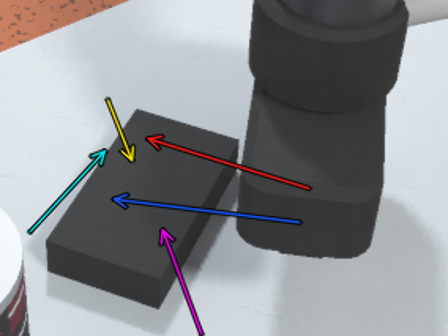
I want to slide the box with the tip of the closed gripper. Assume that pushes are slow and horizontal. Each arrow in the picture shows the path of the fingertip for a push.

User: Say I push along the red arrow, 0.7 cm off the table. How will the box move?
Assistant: It slides, and turns counterclockwise by about 40° (seen from above).
